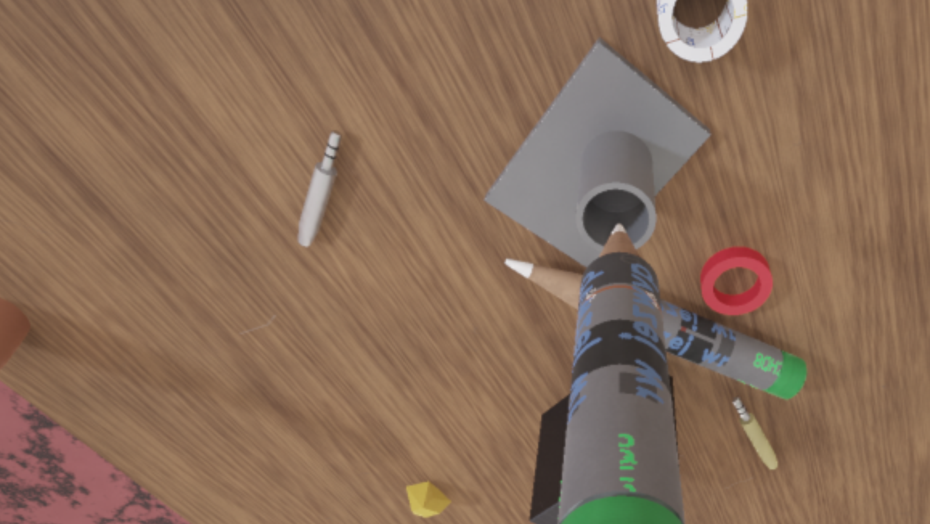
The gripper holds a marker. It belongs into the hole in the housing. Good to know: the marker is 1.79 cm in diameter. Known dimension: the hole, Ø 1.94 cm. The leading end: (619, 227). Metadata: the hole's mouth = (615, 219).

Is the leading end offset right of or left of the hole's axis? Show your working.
Leading end at (619, 227), hole at (615, 219)
Gap along the axis ≈ 14.4 mm
Pushed straight in, it lands at (619, 200)
Its miss has a component of 3.4 px right
Scale that way ≈ 3.48 px/mm
Offset = 3.4 / 3.48 = 1.0 mm
Answer: right
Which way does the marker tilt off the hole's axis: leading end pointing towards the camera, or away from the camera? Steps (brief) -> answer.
If it were straight, the marker would be seen about 31° from end-on
It's seen about 22° from end-on
Its back end leans 31 - 22 = 9° towards the camera, so its leading end points away from the camera
Answer: away
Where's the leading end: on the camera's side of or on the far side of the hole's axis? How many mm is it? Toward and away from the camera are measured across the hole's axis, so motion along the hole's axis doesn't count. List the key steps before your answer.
Leading end at (619, 227), hole at (615, 219)
Gap along the axis ≈ 14.4 mm
Pushed straight in, it lands at (619, 200)
Its miss has a component of 19.1 px towards the camera
Scale that way ≈ 3.13 px/mm
Offset = 19.1 / 3.13 = 6.1 mm
Answer: camera's side, 6.1 mm
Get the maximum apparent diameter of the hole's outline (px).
67 px
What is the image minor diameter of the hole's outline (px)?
59 px
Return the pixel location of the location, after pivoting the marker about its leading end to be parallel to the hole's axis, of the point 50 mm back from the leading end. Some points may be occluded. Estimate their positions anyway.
(617, 348)
